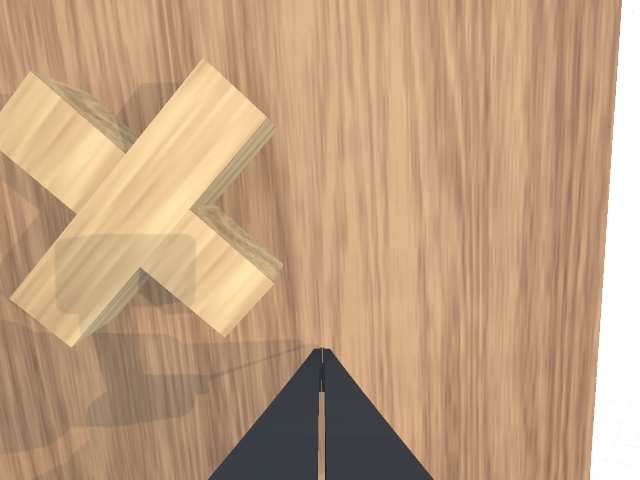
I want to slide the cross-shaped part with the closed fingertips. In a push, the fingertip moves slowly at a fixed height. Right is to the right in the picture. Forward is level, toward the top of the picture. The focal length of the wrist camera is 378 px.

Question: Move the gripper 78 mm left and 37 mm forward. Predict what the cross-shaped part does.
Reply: It slides, and turns clockwise by about 25° (seen from above).

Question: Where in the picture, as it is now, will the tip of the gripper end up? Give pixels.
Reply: [140, 270]

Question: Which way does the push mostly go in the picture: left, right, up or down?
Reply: left

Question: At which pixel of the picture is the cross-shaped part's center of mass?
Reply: [152, 208]
